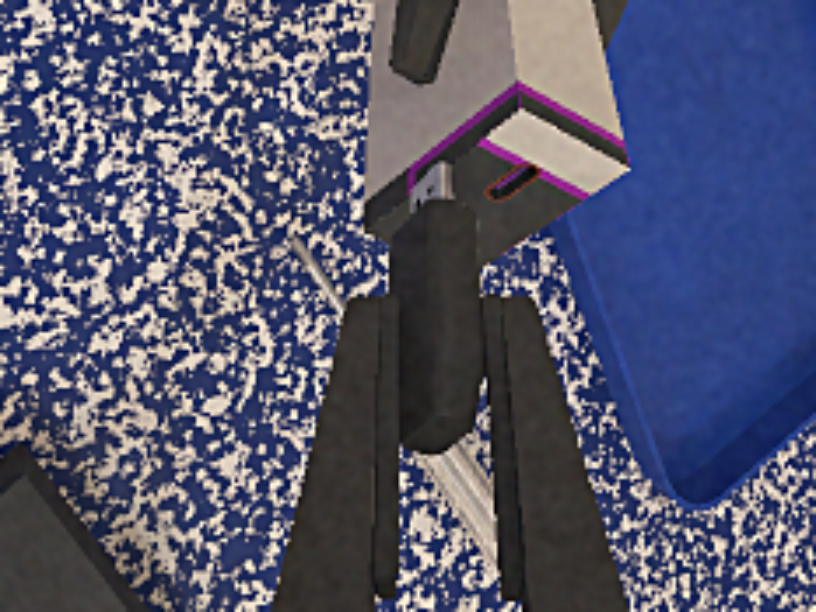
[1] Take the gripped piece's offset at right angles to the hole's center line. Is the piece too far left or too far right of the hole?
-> left
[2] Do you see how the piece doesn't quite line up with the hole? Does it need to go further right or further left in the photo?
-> It needs to go further right.
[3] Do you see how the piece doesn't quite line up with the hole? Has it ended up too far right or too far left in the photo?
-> It's ended up too far left.
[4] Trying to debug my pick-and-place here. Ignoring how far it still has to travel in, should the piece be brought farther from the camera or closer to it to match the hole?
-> Farther
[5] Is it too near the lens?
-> Yes
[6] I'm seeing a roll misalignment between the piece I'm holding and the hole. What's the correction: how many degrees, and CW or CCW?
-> 8° CW
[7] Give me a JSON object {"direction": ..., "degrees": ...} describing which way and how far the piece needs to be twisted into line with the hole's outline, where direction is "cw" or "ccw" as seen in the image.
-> {"direction": "cw", "degrees": 8}
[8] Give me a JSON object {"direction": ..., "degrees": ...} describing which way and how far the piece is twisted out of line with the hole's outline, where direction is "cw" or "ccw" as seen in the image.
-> {"direction": "ccw", "degrees": 8}
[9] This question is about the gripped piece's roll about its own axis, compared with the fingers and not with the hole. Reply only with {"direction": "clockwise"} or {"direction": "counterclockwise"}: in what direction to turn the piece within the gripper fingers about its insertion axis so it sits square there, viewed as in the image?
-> {"direction": "counterclockwise"}
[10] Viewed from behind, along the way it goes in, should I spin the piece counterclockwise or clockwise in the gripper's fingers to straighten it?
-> counterclockwise
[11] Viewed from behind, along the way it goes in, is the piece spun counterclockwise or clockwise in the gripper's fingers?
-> clockwise
